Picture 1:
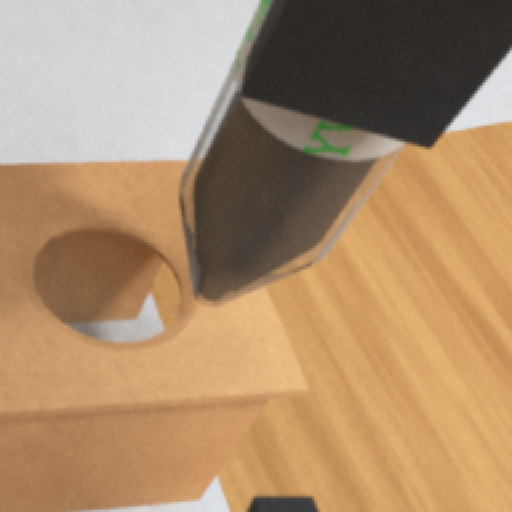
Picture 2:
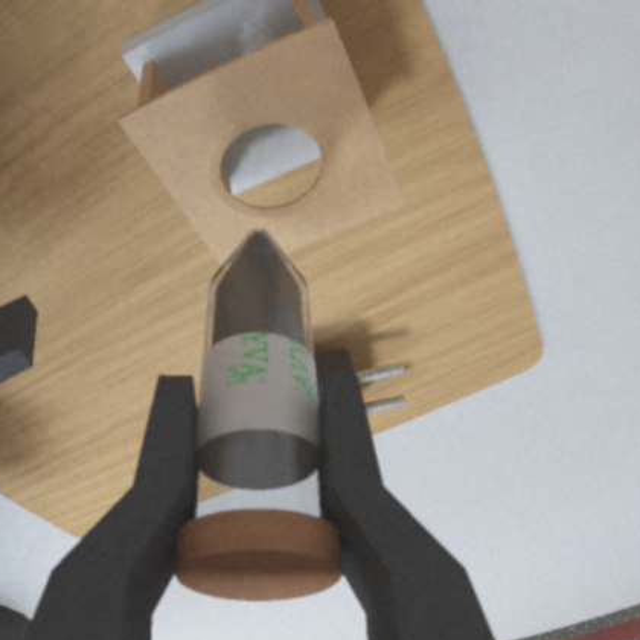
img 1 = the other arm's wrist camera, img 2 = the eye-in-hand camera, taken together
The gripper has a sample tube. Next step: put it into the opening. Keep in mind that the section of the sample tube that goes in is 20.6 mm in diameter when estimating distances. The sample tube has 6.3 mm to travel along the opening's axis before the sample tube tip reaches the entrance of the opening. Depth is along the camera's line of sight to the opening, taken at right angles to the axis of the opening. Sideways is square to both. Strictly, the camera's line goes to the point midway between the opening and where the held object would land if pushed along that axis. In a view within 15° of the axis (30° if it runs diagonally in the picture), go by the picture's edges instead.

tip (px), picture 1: [210, 292]
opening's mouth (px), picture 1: [109, 278]
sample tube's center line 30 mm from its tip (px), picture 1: [297, 138]
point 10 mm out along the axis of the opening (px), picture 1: [128, 229]
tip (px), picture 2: [258, 236]
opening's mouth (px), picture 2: [271, 170]
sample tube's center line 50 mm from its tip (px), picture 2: [258, 426]
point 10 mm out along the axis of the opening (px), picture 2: [278, 196]
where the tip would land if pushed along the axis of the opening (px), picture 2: [255, 219]
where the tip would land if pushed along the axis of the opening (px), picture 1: [194, 321]
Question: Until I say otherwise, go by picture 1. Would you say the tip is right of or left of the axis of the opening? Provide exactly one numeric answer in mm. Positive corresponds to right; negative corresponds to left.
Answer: 13.9
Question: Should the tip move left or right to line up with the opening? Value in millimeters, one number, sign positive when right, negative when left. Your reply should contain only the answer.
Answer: -13.9
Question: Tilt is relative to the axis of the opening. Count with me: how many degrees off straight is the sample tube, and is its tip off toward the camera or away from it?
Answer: 6.7 degrees, away from the camera.
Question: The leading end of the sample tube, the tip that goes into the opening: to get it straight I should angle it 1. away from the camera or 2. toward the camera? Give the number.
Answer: 2
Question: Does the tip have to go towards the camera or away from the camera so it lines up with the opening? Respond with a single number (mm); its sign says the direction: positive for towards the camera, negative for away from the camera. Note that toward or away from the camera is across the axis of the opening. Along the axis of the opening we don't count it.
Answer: -1.2
